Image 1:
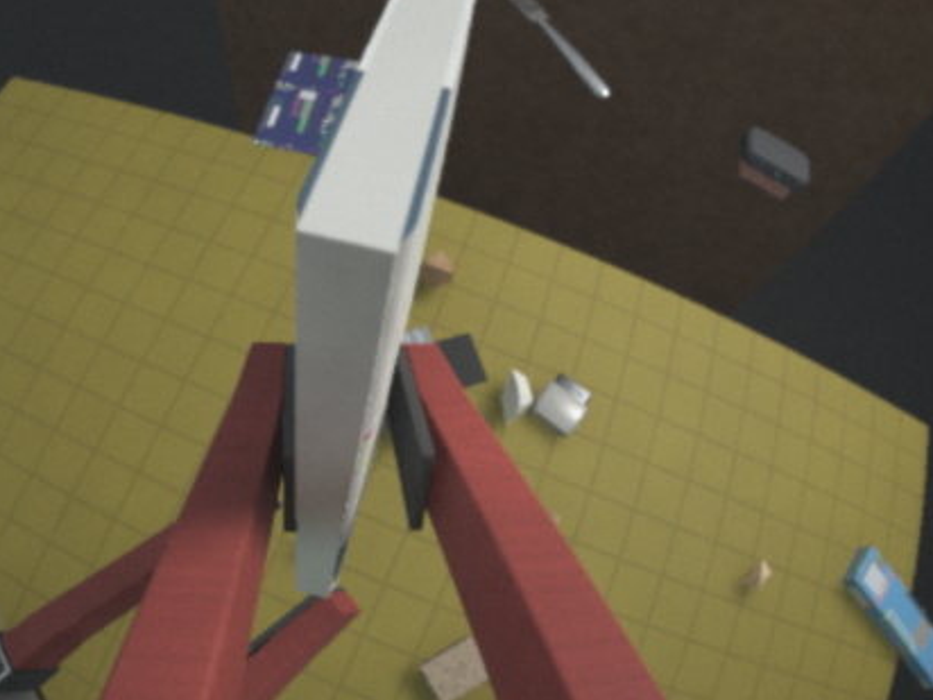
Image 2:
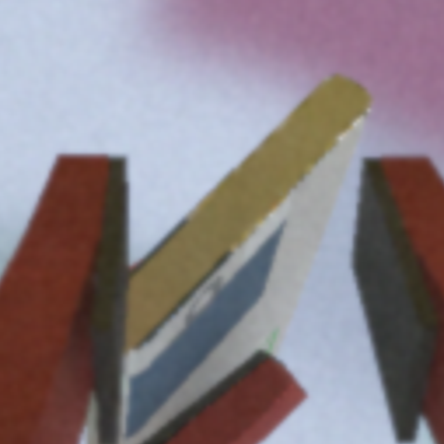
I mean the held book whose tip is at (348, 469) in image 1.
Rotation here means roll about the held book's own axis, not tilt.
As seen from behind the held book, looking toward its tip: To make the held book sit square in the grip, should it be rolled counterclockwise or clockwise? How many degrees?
Counterclockwise, 17°
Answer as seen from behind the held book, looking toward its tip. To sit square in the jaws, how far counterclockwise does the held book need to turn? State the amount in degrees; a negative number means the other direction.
17
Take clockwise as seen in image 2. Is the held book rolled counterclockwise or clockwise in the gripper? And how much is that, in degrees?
Counterclockwise, 17°
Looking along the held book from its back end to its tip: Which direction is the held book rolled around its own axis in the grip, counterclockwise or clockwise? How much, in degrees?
Clockwise, 17°
